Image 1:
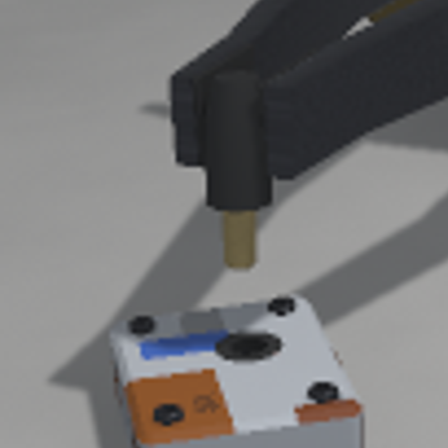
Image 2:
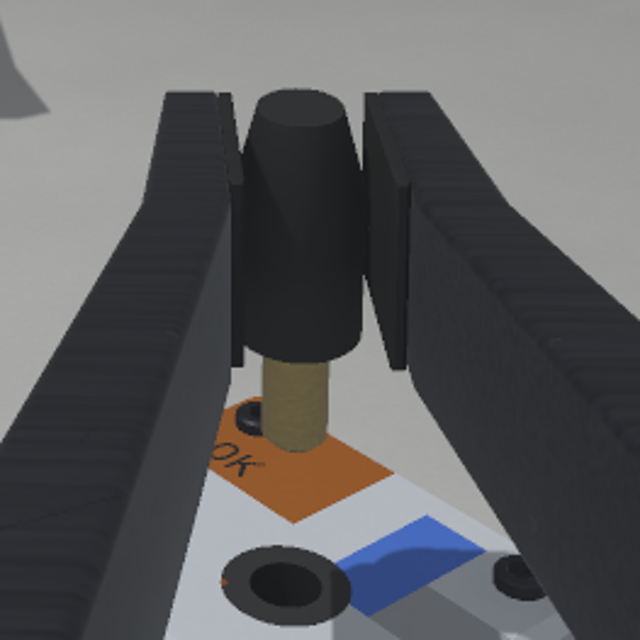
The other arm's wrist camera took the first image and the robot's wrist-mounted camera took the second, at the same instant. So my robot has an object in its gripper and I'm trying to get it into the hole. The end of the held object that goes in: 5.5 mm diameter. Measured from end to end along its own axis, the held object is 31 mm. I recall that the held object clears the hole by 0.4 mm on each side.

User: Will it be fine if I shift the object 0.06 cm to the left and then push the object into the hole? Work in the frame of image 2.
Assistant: No. Swing the object's top 5.0° further from the camera, pivoting on its tip. Then make that move, and guide it straight in.
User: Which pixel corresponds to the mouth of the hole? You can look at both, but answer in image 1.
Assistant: (248, 346)
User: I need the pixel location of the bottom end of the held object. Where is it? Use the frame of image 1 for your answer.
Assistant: (240, 266)
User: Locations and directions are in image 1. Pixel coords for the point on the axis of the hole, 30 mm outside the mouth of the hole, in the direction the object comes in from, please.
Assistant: (237, 177)
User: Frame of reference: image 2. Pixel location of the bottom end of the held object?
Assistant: (294, 438)
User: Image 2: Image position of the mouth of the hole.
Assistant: (285, 585)
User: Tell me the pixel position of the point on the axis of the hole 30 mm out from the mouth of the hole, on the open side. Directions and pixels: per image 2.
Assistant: (288, 269)
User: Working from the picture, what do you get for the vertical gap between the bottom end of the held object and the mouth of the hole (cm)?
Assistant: 1.44
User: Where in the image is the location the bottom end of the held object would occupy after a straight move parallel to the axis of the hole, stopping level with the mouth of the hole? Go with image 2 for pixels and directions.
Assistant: (292, 586)
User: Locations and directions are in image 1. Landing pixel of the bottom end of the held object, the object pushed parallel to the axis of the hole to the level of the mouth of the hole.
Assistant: (245, 345)
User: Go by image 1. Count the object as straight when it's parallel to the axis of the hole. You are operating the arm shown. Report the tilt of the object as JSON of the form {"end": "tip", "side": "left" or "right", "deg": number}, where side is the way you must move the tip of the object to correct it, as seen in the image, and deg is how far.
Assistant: {"end": "tip", "side": "right", "deg": 2.6}
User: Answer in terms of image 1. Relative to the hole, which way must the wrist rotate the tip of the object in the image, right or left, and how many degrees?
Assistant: Right, 2.6 degrees
